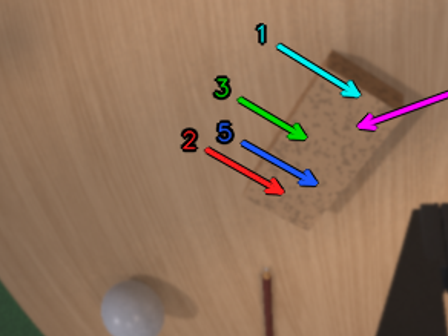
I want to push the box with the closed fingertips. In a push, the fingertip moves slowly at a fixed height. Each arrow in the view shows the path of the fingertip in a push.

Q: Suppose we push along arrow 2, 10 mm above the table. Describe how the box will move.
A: It slides, and turns counterclockwise by about 25° (seen from above).
